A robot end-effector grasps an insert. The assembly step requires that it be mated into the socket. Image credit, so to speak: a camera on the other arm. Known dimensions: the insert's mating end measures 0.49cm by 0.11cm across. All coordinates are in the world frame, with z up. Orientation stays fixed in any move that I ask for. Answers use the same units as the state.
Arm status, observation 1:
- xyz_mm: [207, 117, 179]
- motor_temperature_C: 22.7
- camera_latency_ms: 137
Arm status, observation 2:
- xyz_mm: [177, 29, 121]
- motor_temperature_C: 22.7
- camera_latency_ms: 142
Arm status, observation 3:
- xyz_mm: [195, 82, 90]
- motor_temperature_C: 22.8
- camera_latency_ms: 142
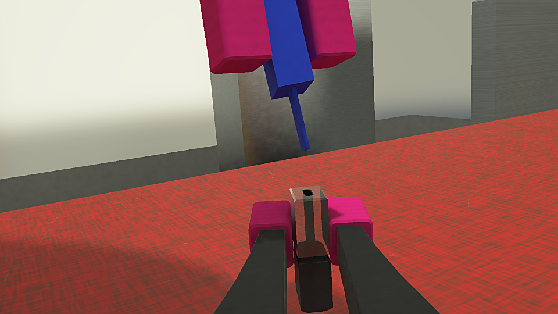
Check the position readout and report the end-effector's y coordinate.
82 mm
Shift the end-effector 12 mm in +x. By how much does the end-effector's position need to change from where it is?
[12, 0, 0]
